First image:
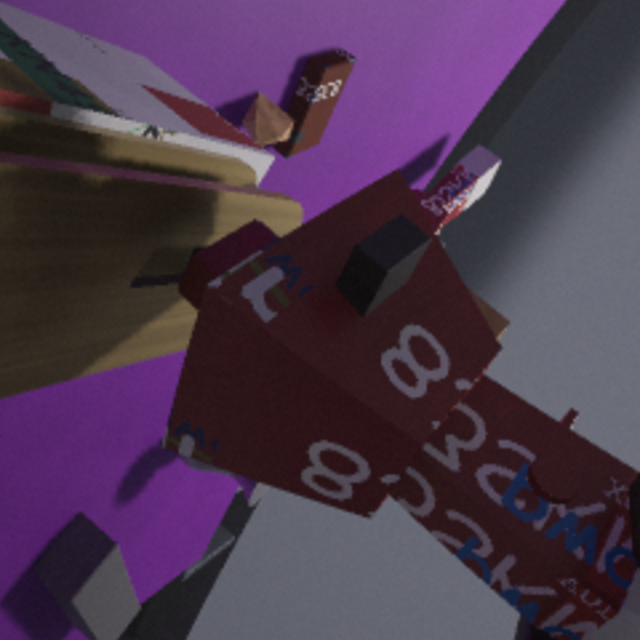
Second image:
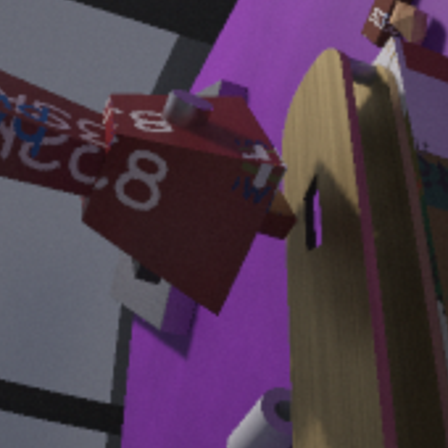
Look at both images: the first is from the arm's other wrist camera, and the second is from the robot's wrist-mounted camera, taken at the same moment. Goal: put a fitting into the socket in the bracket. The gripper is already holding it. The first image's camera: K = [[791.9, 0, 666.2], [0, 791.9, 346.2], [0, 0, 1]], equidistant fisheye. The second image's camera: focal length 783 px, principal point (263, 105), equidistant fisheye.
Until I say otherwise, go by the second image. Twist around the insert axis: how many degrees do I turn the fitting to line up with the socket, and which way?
28°, clockwise
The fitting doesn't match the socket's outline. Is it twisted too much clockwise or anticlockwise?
anticlockwise
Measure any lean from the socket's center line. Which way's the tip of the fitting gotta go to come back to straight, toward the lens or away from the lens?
Toward
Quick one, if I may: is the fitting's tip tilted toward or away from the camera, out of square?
Away
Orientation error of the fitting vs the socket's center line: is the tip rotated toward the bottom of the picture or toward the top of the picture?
Down
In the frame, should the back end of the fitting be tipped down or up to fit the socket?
down
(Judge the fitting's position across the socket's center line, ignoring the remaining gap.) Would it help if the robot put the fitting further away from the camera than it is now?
No
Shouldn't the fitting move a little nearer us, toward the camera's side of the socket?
Yes
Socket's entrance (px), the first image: (173, 265)
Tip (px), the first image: (221, 250)
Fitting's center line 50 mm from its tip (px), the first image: (508, 487)
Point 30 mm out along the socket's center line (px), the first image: (341, 400)
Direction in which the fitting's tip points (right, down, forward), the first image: [-0.77, -0.62, -0.13]
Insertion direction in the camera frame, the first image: [-0.81, -0.58, -0.12]
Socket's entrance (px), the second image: (312, 214)
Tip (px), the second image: (281, 213)
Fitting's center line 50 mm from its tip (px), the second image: (36, 133)
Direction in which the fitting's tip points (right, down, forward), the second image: [0.89, 0.32, 0.32]
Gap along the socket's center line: 4 mm
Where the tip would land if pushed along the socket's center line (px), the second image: (299, 218)
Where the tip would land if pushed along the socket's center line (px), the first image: (201, 233)
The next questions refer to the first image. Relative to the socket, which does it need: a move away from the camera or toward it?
toward
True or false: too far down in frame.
False
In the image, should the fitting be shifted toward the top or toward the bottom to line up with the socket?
Toward the bottom
